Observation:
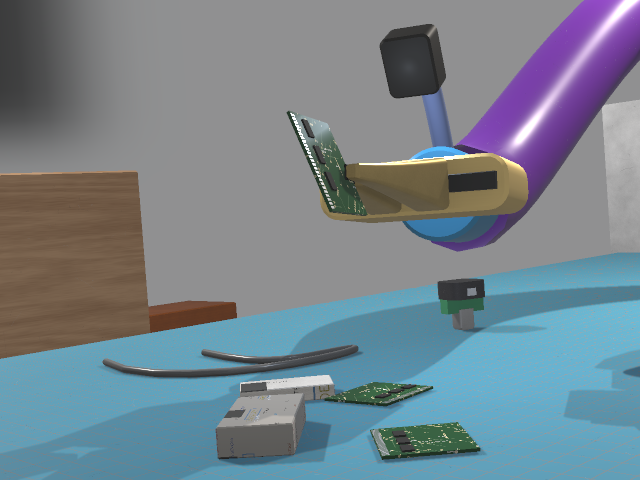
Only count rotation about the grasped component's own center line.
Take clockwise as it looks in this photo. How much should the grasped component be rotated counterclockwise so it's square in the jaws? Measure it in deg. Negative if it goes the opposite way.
-22
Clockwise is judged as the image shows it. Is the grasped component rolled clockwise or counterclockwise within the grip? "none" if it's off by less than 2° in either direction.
counterclockwise
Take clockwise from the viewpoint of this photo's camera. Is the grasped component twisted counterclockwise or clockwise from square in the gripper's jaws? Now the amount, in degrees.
counterclockwise, 22°
